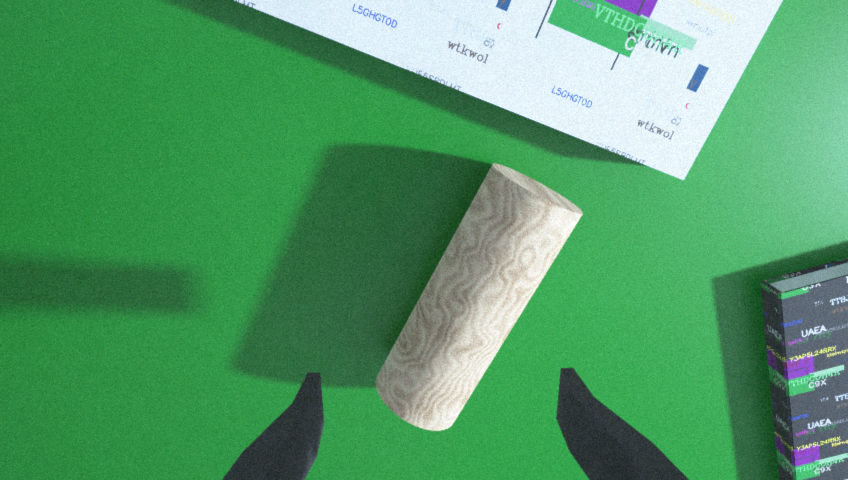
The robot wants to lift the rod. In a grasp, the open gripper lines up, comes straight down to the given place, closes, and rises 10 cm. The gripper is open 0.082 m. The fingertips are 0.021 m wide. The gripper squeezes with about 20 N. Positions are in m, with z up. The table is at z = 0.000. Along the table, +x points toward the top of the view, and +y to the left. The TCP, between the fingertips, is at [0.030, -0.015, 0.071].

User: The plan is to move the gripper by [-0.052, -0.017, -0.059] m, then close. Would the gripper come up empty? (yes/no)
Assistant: yes
